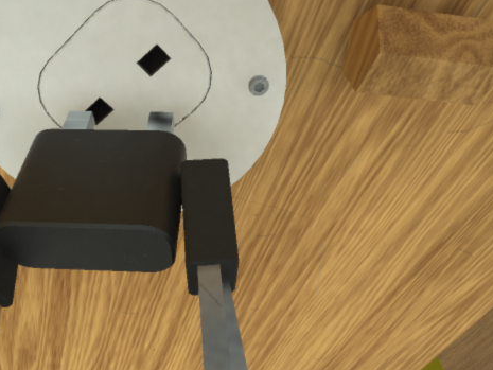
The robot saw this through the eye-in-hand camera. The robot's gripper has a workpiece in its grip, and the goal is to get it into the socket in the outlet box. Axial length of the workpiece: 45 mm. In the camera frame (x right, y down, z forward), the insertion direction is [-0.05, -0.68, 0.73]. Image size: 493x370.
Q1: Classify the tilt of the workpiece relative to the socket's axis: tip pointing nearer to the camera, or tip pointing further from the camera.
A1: Nearer
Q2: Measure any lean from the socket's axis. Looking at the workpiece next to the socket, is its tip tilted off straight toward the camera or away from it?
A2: Its tip is tilted off toward the camera.
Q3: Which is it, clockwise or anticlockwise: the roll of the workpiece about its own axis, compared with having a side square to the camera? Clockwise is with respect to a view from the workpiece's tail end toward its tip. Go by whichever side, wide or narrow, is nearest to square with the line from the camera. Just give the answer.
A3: Anticlockwise
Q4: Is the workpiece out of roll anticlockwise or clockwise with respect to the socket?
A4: Clockwise
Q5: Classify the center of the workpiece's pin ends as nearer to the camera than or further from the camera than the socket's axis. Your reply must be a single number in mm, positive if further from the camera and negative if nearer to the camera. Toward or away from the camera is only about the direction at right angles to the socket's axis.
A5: 5.7
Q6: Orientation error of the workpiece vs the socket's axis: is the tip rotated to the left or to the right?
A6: Right
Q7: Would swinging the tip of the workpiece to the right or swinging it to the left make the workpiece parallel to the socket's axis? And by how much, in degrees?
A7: 4.9 degrees left
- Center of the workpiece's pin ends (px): [122, 116]
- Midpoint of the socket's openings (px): [124, 87]
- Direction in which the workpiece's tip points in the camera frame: [0.07, -0.76, 0.64]
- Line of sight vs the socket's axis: 27.2 degrees
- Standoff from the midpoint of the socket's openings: 5.8 mm
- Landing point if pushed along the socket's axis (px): [123, 105]
